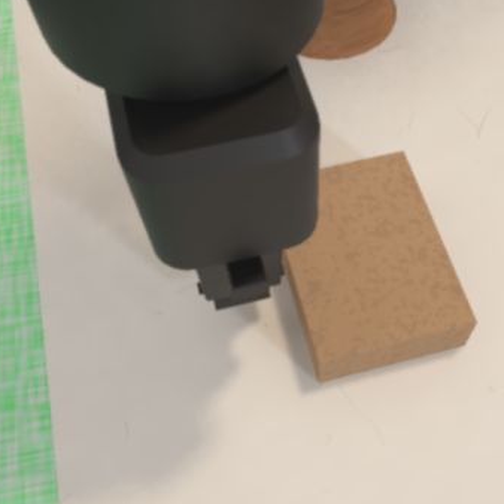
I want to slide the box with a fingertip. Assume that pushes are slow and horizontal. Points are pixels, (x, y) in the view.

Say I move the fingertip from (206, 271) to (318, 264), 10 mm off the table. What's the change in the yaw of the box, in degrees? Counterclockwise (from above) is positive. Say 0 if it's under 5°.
0
